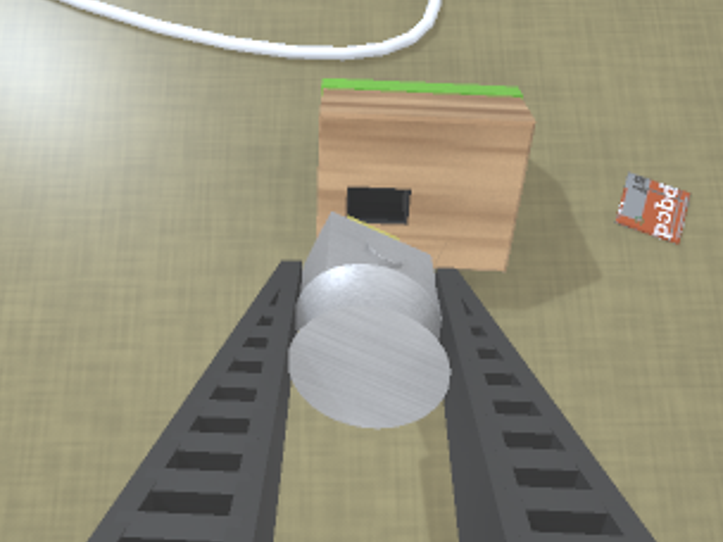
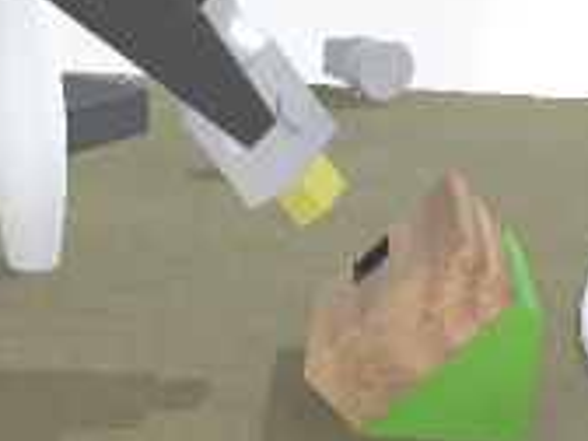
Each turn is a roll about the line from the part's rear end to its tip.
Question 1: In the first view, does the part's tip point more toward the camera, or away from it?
Away
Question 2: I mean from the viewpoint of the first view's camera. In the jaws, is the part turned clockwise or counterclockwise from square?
Clockwise
